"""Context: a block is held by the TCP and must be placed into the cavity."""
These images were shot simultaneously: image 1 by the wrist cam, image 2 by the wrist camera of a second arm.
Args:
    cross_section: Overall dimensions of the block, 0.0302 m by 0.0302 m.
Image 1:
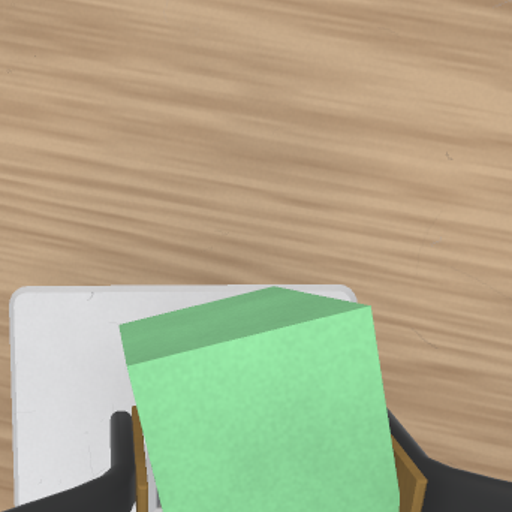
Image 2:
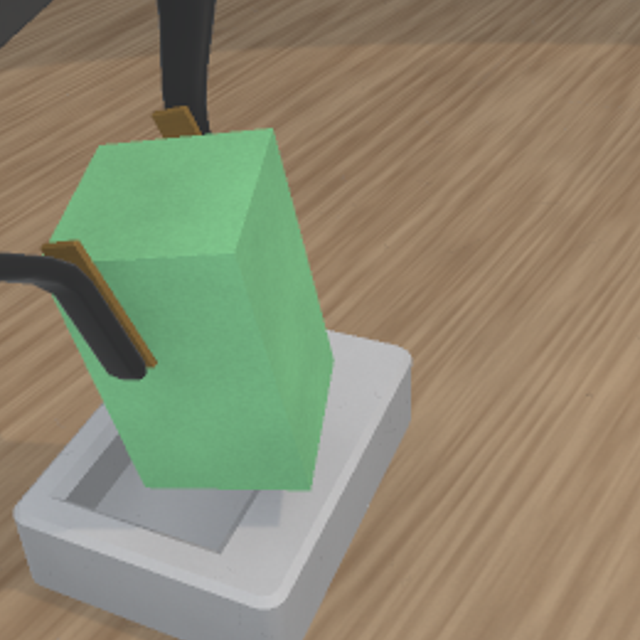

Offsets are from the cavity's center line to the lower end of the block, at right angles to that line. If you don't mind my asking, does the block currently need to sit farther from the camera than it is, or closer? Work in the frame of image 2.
farther

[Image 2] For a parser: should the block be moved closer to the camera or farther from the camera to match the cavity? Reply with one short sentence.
It should be moved farther from the camera.

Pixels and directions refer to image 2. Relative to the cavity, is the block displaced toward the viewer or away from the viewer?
Toward the viewer

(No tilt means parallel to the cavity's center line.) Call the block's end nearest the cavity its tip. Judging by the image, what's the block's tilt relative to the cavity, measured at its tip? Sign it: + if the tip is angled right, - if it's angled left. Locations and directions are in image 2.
9.7°

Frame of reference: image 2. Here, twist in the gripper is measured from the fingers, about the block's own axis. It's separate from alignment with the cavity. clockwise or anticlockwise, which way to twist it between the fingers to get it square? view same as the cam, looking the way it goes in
clockwise

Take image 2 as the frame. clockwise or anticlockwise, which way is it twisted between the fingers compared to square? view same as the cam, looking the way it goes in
anticlockwise

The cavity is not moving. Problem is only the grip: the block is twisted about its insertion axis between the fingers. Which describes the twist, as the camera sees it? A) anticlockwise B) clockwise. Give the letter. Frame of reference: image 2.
A

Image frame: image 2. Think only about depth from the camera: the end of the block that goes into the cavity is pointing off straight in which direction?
Away from the camera

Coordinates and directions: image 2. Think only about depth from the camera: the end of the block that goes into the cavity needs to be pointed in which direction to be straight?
Toward the camera

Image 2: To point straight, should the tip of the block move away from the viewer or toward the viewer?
toward

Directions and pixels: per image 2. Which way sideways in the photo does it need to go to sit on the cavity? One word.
left

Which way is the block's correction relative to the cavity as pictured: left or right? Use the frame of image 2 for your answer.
Left

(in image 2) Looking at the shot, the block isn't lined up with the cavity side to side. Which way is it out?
Right

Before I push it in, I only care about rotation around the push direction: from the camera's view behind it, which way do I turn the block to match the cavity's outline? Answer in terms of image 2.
Clockwise
